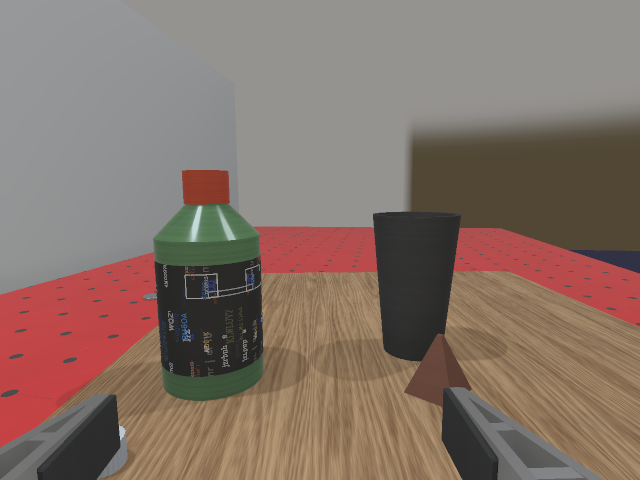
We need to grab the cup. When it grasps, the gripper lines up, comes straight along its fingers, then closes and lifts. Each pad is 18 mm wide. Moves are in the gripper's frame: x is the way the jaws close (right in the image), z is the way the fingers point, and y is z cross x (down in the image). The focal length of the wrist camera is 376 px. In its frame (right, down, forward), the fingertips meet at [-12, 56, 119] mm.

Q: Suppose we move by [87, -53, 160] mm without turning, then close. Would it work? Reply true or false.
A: true

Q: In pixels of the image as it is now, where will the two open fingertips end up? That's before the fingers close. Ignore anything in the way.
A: [347, 214] and [487, 213]
